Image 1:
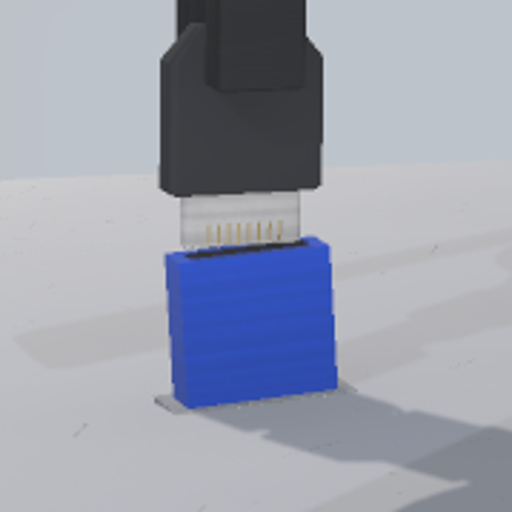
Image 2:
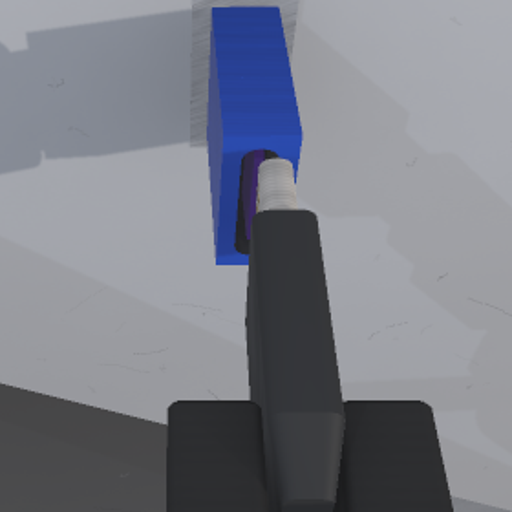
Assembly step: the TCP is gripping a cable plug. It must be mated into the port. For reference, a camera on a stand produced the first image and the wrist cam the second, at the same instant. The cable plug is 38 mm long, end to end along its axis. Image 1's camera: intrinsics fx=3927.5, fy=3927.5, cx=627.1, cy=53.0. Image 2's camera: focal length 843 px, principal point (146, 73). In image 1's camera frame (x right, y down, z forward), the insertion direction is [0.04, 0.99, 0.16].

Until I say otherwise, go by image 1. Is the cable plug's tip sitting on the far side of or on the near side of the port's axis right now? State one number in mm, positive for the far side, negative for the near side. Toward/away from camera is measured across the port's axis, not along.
1.7

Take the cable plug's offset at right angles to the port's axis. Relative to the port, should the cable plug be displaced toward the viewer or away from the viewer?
Toward the viewer

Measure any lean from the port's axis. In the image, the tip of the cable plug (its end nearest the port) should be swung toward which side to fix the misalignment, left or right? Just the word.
right

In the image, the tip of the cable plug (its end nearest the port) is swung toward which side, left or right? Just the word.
left

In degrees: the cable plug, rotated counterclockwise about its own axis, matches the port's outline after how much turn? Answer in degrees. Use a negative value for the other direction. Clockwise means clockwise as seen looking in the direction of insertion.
-2
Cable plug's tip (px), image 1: (240, 243)
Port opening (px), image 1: (247, 249)
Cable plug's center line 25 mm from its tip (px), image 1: (242, 99)
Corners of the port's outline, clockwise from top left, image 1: (182, 254), (304, 239), (312, 244), (189, 259)
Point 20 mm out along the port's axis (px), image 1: (240, 134)
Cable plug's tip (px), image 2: (271, 207)
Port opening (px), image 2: (255, 205)
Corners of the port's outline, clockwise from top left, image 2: (242, 150), (281, 149), (267, 254), (233, 254)
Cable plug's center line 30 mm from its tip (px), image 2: (294, 443)
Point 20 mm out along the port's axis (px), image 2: (272, 344)
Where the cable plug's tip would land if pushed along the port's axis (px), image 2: (271, 202)
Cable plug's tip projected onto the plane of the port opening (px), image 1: (240, 247)

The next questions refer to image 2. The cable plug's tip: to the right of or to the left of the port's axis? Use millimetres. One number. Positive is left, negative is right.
-2.0

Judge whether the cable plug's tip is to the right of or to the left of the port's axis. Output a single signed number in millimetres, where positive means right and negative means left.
2.0

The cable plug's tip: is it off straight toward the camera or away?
Toward, by 4°.

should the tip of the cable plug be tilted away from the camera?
yes

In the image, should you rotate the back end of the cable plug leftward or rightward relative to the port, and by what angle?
Rightward, 2°
